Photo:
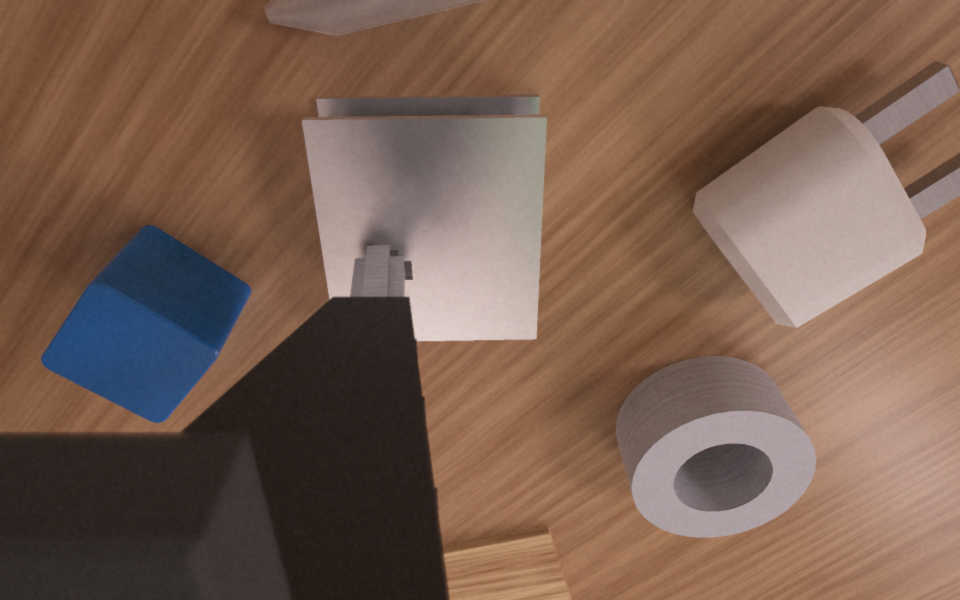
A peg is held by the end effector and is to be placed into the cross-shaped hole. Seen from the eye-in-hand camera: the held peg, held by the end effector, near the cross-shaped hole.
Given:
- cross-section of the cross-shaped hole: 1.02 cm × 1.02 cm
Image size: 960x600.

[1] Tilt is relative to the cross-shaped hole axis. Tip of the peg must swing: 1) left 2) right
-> 2
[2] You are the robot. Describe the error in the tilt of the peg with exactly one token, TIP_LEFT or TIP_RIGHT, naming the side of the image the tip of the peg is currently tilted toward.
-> TIP_LEFT
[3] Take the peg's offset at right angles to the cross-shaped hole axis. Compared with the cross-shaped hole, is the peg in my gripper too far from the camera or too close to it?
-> It's too close to the camera.
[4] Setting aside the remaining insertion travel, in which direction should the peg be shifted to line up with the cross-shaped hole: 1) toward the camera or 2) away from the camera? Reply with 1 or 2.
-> 2
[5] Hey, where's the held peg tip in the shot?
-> (380, 266)
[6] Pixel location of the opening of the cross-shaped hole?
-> (388, 270)
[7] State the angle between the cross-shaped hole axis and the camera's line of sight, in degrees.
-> 31
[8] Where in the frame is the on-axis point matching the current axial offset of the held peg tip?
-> (386, 278)
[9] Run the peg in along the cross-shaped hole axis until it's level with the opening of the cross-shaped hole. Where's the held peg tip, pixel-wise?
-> (381, 258)
